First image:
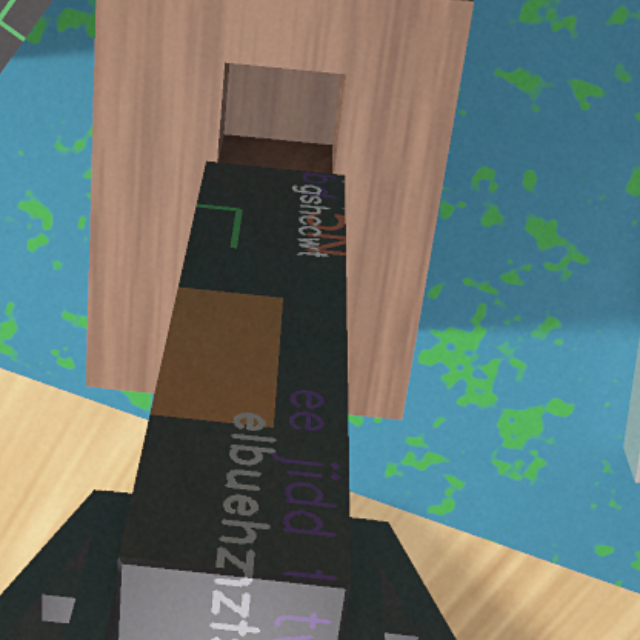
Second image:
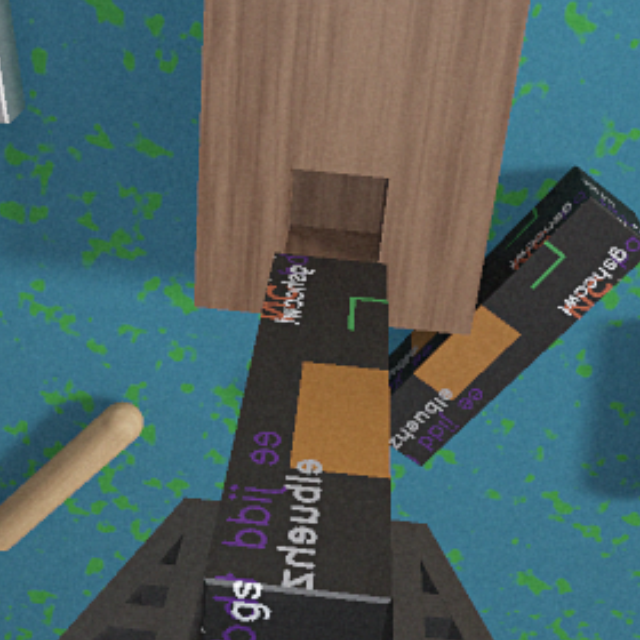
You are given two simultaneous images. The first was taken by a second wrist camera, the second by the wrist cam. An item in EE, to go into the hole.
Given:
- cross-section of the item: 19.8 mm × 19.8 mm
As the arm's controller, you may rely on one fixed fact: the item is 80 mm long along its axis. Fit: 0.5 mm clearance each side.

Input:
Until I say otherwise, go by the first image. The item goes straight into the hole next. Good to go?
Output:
Yes. It's lined up and straight, so guide it straight in.
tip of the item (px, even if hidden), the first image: (269, 227)
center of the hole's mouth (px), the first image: (279, 124)
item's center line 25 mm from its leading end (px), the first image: (259, 319)
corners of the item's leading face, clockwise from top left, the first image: (209, 162), (341, 176), (326, 290), (200, 277)
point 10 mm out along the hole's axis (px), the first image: (277, 147)
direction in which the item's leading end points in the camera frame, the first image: [0.08, -0.46, 0.88]
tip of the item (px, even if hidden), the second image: (326, 306)
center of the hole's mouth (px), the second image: (335, 218)
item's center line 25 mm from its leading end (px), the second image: (318, 382)
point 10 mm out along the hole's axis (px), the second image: (333, 238)
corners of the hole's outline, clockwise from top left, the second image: (290, 168), (389, 178), (378, 266), (283, 257)
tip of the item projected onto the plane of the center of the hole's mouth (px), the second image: (335, 218)
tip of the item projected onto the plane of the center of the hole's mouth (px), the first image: (279, 124)
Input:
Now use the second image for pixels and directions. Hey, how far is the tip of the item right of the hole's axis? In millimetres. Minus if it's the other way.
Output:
0.0
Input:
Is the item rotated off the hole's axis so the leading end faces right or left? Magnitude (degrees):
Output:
0°
